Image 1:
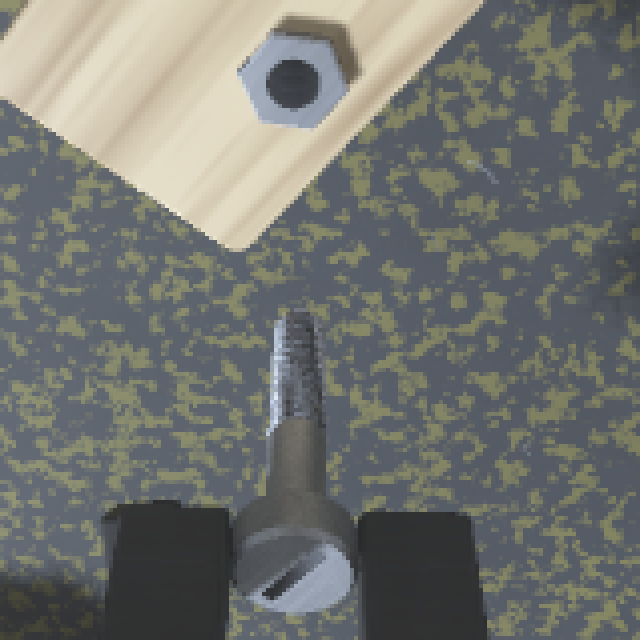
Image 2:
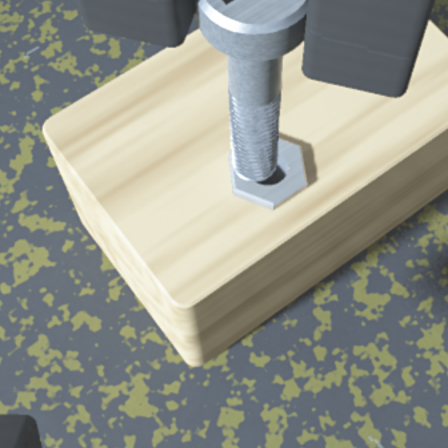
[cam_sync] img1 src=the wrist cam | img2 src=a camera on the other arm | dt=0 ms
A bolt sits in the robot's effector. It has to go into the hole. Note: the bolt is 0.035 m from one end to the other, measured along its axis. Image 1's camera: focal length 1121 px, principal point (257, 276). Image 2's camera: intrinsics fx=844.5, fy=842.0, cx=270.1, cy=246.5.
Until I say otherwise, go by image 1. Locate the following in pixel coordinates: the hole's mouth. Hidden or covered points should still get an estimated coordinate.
(293, 84)
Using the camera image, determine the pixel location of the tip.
(300, 329)
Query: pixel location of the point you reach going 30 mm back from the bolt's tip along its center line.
(294, 531)
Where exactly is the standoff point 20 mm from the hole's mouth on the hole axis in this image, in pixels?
(290, 160)
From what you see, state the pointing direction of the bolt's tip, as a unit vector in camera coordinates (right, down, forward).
[0.05, -0.57, 0.82]
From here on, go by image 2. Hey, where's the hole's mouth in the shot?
(267, 167)
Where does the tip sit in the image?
(254, 162)
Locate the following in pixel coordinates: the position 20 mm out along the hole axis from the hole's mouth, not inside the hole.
(270, 103)
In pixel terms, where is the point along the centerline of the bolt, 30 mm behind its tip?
(255, 14)
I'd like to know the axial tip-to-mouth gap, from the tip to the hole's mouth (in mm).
30.7 mm
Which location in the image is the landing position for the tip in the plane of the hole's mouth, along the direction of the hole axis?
(253, 252)
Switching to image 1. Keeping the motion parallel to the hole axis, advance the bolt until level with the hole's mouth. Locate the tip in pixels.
(303, 192)
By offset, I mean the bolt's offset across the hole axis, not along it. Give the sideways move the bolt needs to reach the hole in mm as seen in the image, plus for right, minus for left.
-1.7 mm
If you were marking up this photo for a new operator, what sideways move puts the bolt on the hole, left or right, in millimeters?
Left, 1.7 mm
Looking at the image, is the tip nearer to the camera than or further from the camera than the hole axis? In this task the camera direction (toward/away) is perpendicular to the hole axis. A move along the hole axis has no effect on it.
Further
